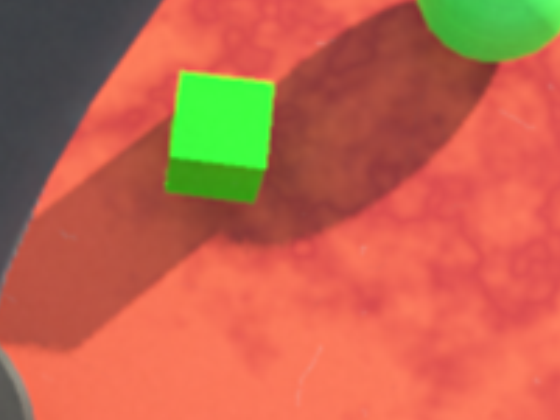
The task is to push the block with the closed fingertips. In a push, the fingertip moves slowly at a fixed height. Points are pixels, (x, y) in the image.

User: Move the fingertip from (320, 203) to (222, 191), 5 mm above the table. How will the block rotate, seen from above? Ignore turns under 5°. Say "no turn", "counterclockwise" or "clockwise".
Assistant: clockwise
